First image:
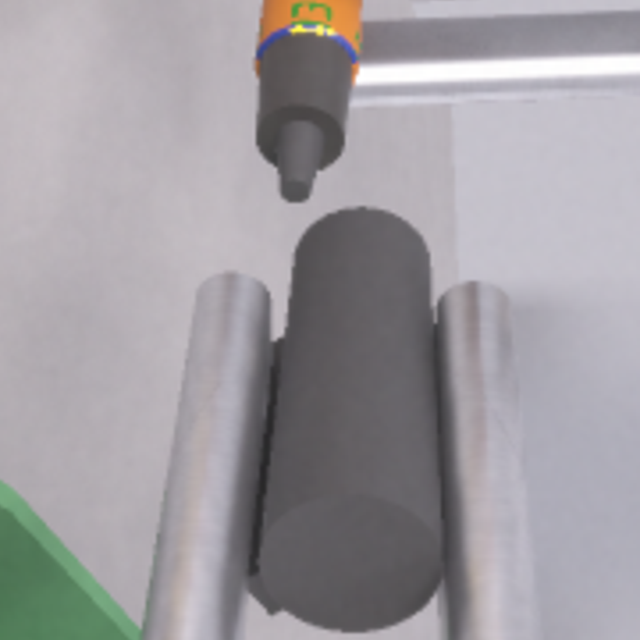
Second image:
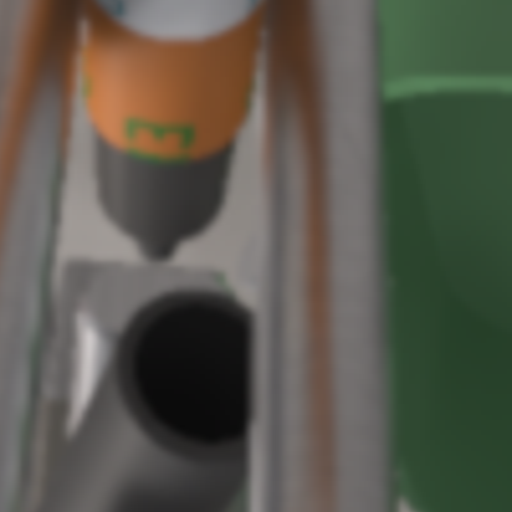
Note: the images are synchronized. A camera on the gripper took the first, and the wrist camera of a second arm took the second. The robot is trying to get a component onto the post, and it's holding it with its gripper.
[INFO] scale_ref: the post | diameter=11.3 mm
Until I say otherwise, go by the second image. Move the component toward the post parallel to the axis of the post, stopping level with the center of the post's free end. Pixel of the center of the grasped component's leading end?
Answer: (208, 334)

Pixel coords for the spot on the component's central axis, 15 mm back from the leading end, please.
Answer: (160, 450)

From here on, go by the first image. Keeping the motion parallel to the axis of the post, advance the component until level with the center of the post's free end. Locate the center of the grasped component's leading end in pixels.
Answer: (363, 224)

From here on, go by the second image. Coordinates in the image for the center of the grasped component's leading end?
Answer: (204, 371)

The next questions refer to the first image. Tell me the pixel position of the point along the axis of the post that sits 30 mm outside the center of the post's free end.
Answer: (275, 413)

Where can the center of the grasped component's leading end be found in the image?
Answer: (362, 264)

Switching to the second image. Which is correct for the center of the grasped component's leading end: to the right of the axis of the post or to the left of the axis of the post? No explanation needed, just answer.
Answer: right

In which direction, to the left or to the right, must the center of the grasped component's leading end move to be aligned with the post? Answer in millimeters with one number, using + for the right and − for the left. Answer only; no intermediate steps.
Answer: -4.7

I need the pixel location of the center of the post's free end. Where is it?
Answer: (157, 244)

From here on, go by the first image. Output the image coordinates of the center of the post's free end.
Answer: (295, 192)

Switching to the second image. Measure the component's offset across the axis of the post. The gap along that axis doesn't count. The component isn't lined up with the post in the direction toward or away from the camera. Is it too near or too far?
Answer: Too near

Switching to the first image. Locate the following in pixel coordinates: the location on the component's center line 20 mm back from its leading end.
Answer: (357, 383)

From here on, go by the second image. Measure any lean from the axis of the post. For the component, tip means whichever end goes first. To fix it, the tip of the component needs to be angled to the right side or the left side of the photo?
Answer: It needs to be angled to the left side.

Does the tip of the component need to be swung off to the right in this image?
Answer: No.

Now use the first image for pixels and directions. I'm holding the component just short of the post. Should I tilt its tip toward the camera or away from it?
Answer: Toward the camera.

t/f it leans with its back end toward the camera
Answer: true
